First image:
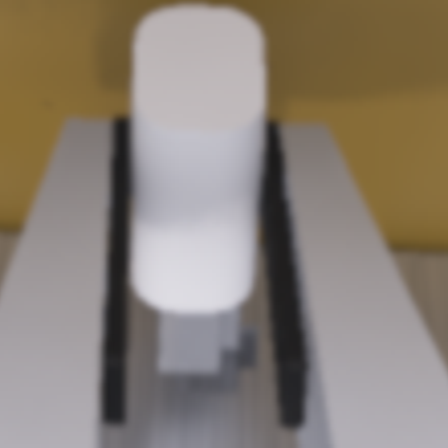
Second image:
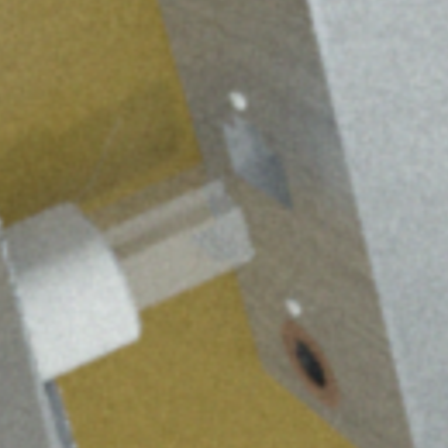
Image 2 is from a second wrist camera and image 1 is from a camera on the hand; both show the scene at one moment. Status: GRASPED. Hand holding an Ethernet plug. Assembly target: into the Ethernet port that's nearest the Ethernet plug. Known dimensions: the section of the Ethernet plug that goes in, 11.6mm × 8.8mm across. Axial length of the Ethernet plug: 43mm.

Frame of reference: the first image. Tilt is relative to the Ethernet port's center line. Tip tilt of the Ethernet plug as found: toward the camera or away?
As found, the tip is tilted 6° toward the camera.
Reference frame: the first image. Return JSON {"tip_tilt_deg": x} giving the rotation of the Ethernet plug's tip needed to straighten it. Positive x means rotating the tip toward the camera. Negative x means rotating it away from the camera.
{"tip_tilt_deg": -6}
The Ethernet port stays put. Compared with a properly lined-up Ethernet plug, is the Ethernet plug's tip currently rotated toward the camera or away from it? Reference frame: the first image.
The tip is rotated 6° toward the camera.
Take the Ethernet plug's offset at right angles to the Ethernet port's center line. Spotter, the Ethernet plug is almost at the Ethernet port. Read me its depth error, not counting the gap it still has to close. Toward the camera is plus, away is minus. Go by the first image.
+2 mm
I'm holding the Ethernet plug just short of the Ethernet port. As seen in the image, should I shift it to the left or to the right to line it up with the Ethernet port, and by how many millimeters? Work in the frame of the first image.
To the right, 2 mm
